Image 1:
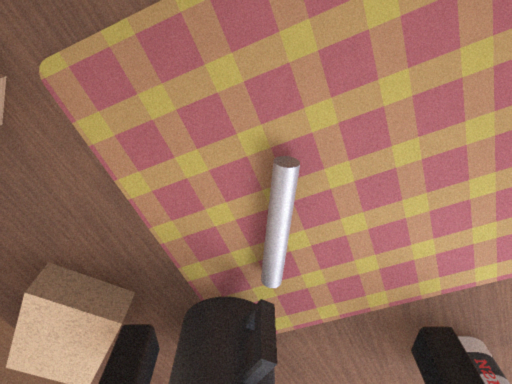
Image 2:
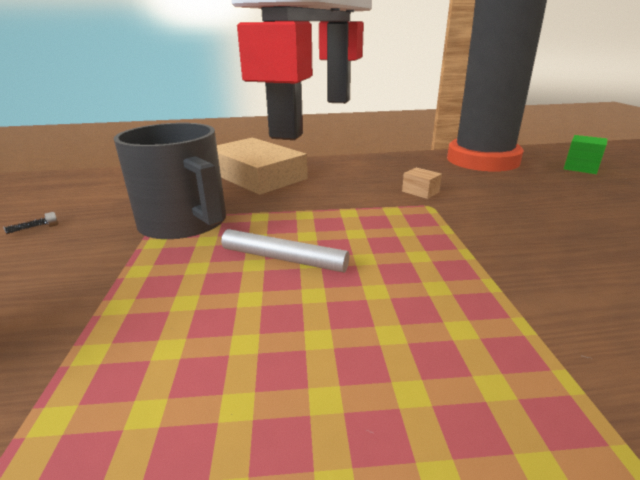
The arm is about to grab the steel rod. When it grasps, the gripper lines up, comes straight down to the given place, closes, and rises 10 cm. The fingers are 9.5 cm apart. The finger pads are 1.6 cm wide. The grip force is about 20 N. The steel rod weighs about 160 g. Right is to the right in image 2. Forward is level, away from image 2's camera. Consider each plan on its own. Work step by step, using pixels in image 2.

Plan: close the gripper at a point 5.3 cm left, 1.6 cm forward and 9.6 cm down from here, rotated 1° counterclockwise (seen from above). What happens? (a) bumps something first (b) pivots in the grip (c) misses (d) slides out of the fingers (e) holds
Open fingertips: [222, 270] and [274, 213]
Their height above the table: 1.2 cm
Way in: clear.
The fingers overlap it by 0.4 cm from their tips.
They meet a corner or a slope.
That's too steep for friction to hold.
Answer: d

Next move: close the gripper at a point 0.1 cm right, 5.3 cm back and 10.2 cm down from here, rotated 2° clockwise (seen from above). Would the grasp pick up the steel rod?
Open fingertips: [292, 348] and [342, 260]
Their height above the table: 0.6 cm
Way in: a finger hits the steel rod at [335, 249].
Answer: No

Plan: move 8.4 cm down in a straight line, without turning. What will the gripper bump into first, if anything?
Path of the gripper's tip: [317, 116] to [318, 234]
Height above the table: 10.8 cm to 2.4 cm
Nothing is in the way.
Answer: Nothing
